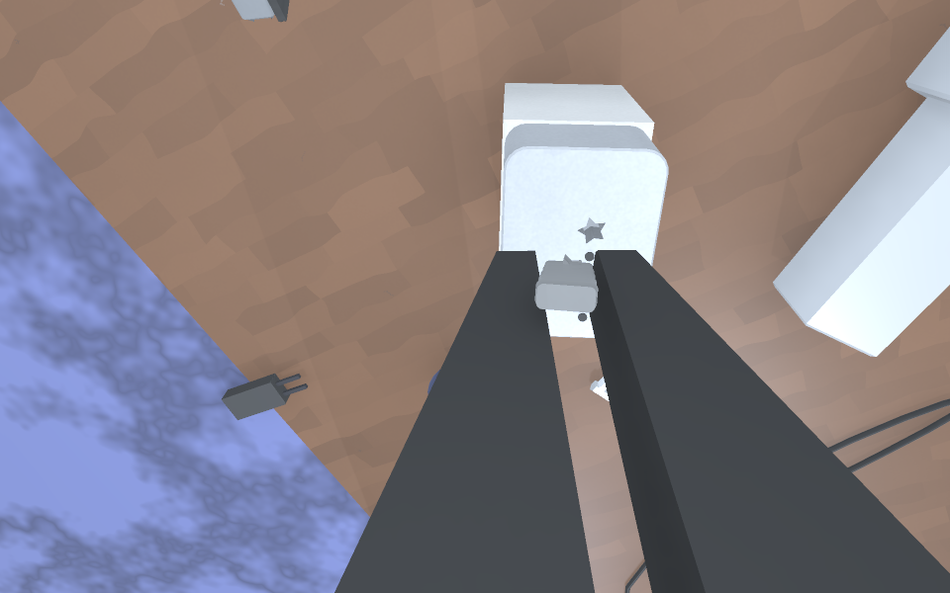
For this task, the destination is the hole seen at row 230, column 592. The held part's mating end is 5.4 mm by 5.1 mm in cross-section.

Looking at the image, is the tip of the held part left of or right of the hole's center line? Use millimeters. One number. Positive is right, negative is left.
-6.2

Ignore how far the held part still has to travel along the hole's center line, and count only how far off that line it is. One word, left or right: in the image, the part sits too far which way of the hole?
left

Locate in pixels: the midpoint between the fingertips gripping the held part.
(561, 275)

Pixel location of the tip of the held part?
(568, 267)

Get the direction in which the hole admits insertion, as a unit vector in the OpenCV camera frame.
[0.05, -0.49, 0.87]

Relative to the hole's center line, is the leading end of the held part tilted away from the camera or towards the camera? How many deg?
20° away

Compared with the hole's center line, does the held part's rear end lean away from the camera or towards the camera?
towards

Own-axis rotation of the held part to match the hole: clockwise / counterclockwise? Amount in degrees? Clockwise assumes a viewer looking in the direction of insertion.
0°

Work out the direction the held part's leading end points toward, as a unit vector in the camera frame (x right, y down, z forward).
[0.16, -0.17, 0.97]

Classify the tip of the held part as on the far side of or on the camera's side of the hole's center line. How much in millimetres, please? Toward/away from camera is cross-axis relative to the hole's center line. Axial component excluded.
1.0 mm to the far side

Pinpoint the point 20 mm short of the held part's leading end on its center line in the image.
(567, 283)

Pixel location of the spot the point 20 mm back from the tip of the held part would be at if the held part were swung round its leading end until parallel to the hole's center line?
(579, 323)

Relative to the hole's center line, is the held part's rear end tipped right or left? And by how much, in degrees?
1° left

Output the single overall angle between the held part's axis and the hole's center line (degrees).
20

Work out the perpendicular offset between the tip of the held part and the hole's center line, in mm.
6.2
